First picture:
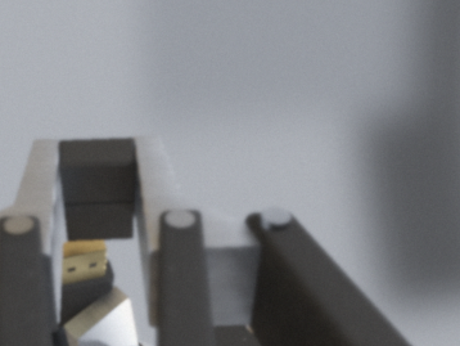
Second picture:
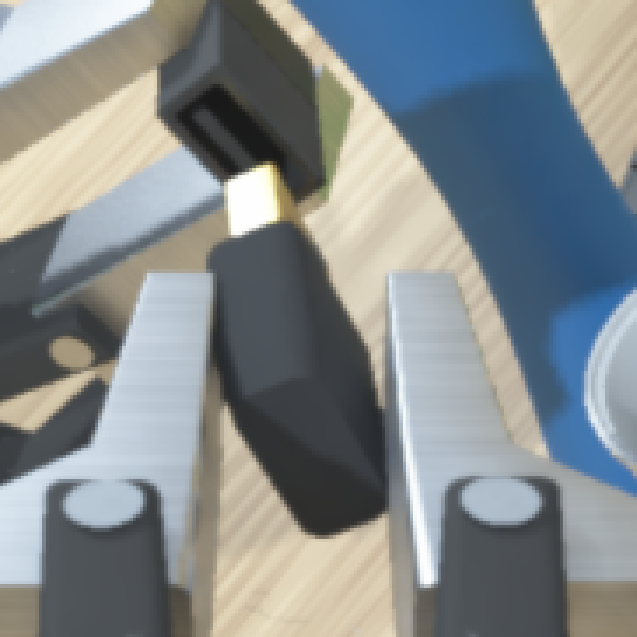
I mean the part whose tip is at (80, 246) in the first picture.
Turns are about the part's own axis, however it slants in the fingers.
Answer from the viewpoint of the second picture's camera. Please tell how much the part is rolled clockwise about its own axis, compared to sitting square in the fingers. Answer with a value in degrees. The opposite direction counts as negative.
-24
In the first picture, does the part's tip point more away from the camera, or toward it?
toward
